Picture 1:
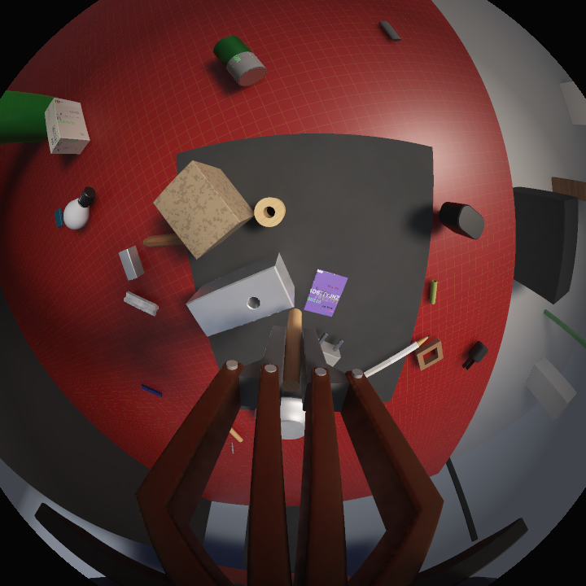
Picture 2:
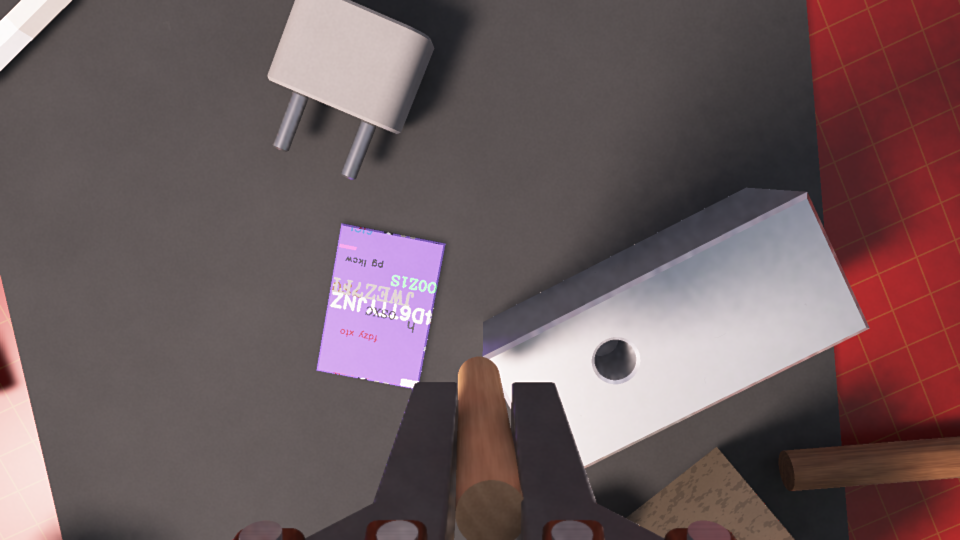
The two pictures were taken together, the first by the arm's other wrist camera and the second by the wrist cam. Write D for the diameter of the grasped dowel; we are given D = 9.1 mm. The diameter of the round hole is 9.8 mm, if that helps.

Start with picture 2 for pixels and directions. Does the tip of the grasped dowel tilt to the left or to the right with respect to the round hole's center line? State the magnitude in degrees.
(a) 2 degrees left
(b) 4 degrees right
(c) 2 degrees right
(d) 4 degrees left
a
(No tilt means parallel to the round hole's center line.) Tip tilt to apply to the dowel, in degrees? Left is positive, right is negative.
-2°
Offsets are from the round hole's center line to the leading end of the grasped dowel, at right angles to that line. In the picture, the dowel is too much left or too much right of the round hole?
Too much left
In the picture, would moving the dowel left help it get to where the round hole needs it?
No
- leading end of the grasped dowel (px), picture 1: [295, 314]
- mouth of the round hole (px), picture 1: [253, 303]
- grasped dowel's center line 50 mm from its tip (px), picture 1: [291, 363]
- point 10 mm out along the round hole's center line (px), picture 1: [251, 309]
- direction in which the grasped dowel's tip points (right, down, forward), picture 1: [0.05, -0.43, 0.90]
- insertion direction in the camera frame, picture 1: [0.01, -0.42, 0.91]
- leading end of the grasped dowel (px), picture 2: [479, 377]
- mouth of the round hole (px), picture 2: [615, 360]
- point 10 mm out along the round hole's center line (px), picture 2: [624, 372]
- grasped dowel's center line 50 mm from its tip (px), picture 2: [487, 467]
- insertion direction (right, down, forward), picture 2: [0.00, -0.13, 0.99]
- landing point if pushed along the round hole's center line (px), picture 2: [479, 362]
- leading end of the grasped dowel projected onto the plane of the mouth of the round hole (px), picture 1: [295, 306]
